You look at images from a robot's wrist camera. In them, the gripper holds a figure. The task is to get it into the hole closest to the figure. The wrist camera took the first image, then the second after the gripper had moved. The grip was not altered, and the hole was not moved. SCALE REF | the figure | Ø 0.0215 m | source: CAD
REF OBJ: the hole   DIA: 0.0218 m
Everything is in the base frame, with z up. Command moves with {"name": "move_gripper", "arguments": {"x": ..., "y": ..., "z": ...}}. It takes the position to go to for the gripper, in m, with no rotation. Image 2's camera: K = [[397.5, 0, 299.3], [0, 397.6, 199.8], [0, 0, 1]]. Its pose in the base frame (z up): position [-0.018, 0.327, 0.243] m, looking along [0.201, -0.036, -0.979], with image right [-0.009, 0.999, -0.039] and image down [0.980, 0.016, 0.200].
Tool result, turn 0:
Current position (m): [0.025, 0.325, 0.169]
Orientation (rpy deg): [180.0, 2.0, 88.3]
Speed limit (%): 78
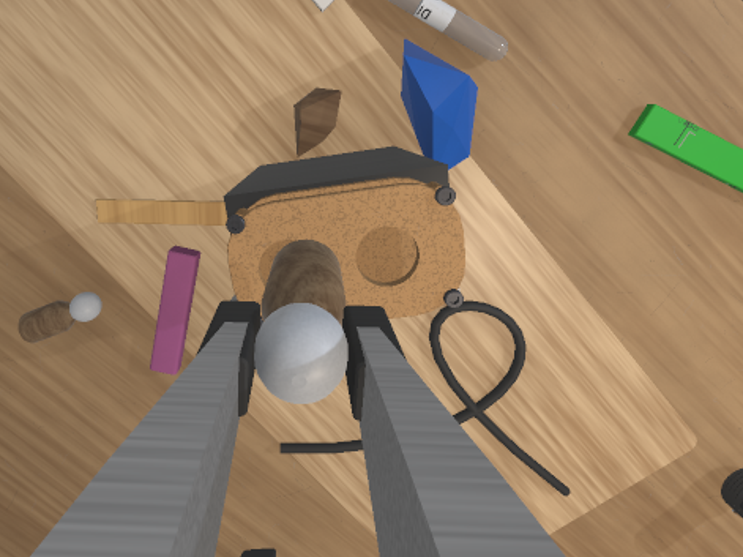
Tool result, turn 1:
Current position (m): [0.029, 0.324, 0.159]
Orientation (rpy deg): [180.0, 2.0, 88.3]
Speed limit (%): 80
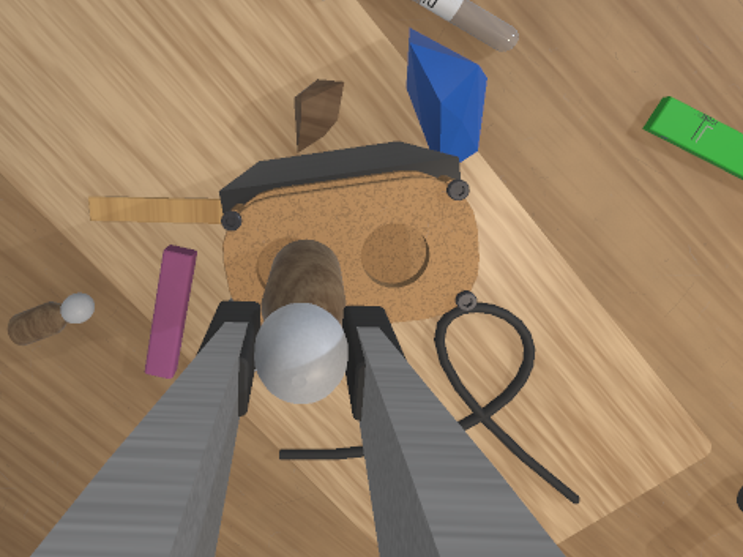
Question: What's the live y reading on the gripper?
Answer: 0.324 m
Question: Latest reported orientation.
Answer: [180.0, 2.0, 88.3]
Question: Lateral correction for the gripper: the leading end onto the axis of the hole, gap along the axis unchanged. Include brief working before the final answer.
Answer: Now at [0.029, 0.324, 0.159]
Move by [0.001, -0.005, 0.000]
x: 0.029 + 0.001 = 0.030
y: 0.324 - 0.005 = 0.319
z: 0.159 + 0.000 = 0.159
Answer: {"name": "move_gripper", "arguments": {"x": 0.030, "y": 0.319, "z": 0.159}}
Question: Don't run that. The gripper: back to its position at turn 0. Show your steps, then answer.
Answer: Now at [0.029, 0.324, 0.159]
Move by [-0.004, 0.001, 0.010]
x: 0.029 - 0.004 = 0.025
y: 0.324 + 0.001 = 0.325
z: 0.159 + 0.010 = 0.169
Answer: {"name": "move_gripper", "arguments": {"x": 0.025, "y": 0.325, "z": 0.169}}
